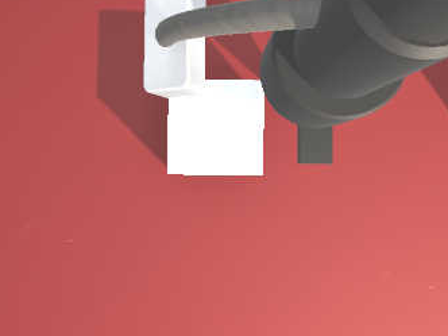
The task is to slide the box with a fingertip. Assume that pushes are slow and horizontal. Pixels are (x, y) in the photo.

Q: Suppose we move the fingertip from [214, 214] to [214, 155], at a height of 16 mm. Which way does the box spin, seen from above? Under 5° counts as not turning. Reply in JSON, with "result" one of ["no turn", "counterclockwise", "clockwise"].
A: {"result": "no turn"}
